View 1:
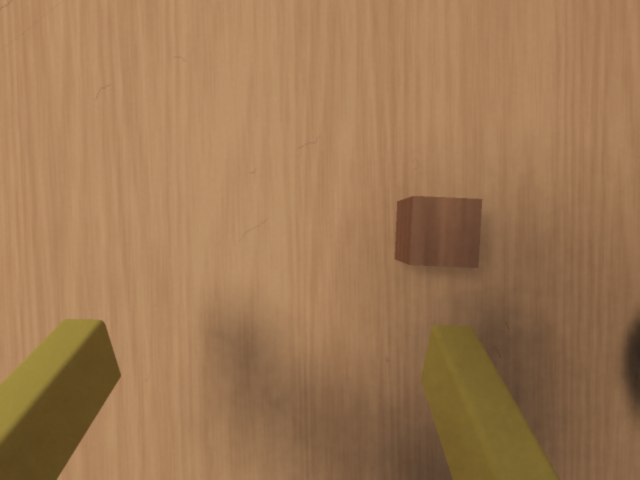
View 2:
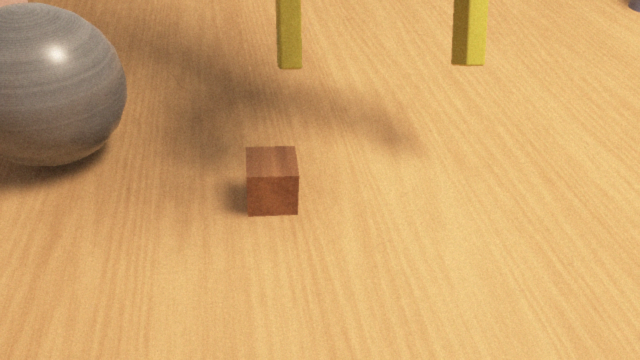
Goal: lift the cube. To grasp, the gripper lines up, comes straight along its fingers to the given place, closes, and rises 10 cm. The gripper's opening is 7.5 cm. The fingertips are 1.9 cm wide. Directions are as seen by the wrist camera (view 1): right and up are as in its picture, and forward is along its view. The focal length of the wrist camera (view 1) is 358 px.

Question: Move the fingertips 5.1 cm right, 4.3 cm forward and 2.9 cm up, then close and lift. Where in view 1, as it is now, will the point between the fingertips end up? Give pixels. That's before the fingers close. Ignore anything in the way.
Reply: (428, 234)

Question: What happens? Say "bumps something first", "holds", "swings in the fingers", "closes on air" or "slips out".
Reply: holds
